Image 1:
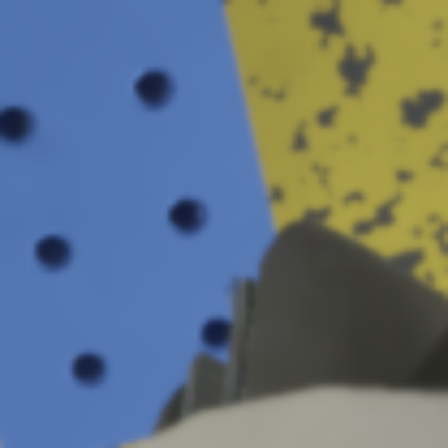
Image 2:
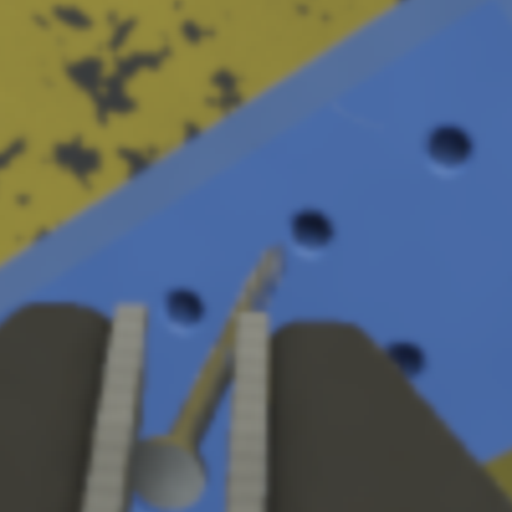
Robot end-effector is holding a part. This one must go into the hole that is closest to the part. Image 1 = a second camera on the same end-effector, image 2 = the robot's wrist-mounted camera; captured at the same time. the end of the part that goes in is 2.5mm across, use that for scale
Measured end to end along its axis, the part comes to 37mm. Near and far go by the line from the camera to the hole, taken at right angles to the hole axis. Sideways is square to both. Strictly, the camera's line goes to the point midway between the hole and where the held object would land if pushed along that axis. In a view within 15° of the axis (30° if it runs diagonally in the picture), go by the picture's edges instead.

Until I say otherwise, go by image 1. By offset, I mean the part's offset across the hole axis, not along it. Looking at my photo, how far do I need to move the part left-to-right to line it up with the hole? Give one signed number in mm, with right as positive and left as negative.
-2.7 mm
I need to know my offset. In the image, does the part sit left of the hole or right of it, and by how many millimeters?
Right of it, 2.7 mm
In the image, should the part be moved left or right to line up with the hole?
Left
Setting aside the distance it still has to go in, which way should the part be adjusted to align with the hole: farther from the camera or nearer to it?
Nearer
